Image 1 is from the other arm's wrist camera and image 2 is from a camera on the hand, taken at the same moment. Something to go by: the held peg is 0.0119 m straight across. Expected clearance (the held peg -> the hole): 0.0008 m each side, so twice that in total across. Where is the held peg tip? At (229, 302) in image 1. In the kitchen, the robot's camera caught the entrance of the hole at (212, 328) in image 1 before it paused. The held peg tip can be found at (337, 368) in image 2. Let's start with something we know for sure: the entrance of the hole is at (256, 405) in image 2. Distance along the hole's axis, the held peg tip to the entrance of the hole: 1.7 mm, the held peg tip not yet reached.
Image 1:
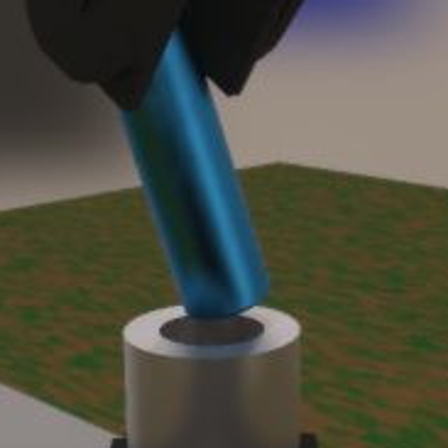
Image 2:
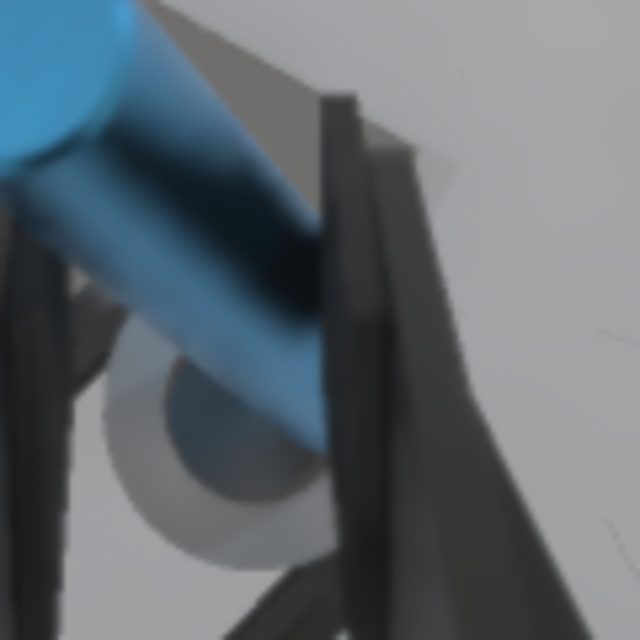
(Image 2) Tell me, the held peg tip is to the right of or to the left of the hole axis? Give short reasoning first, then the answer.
Tip at (337, 368), hole at (256, 405)
Gap along the axis ≈ 1.7 mm
Pushed straight in, it lands at (336, 369)
Its miss has a component of 80.6 px right
Scale that way ≈ 13.76 px/mm
Offset = 80.6 / 13.76 = 5.9 mm
Final answer: Right
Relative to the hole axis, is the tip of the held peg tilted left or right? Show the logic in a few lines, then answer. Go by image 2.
Tip at (337, 368)
50 mm back along its center line: (163, 196)
If it were straight, that would be at (382, 337)
The difference has a component of 218.4 px left
At about 18.1 px/mm, that's 218.4 / 18.1 = 12.1 mm
Its back end leans asin(12.1 / 50) = 14° that way, so its tip points right
Final answer: Right
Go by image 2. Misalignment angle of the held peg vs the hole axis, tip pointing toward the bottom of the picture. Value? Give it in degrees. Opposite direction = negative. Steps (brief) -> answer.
Tip at (337, 368)
50 mm back along its center line: (163, 196)
If it were straight, that would be at (382, 337)
The difference has a component of 143.4 px toward the top of the picture
At about 18.82 px/mm, that's 143.4 / 18.82 = 7.6 mm
Its back end leans asin(7.6 / 50) = 9° that way, so its tip points toward the bottom of the picture
Final answer: 9
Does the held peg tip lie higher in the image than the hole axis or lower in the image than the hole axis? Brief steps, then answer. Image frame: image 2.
Tip at (337, 368), hole at (256, 405)
Gap along the axis ≈ 1.7 mm
Pushed straight in, it lands at (336, 369)
Its miss has a component of 36.8 px toward the top of the picture
Scale that way ≈ 14.53 px/mm
Offset = 36.8 / 14.53 = 2.5 mm
Final answer: Higher
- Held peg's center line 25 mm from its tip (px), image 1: (171, 123)
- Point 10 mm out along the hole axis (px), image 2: (259, 402)
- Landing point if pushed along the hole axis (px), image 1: (229, 314)
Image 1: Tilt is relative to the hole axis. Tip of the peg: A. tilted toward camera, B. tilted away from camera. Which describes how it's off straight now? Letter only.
B
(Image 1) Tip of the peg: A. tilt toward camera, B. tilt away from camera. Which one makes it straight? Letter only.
A
